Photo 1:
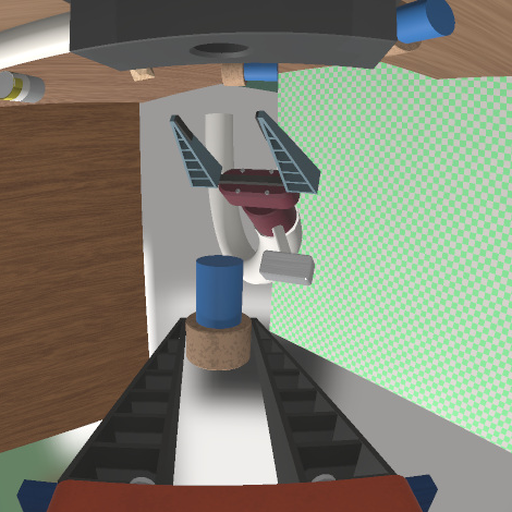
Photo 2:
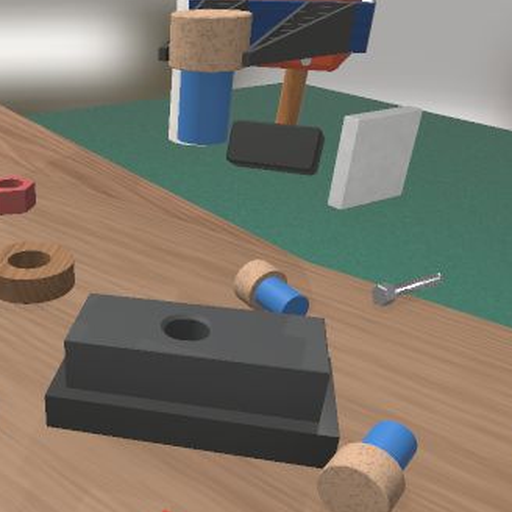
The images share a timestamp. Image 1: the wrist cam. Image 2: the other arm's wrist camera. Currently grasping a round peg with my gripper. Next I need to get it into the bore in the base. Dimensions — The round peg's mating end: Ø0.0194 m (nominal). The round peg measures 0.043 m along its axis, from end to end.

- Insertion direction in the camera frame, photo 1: [0.00, -0.92, -0.39]
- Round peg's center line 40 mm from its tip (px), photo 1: [218, 349]
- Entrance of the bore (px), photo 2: [187, 326]
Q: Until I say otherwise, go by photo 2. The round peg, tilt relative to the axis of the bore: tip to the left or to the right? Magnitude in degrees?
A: 0°
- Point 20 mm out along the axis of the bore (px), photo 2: [190, 288]
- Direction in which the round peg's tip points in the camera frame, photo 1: [0.01, -0.92, -0.39]
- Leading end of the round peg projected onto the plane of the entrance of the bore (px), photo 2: [187, 326]
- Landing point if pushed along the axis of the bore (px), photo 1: [220, 50]
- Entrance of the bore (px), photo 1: [221, 51]
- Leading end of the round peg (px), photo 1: [219, 260]
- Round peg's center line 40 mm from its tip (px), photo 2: [210, 23]
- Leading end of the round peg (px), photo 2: [202, 138]
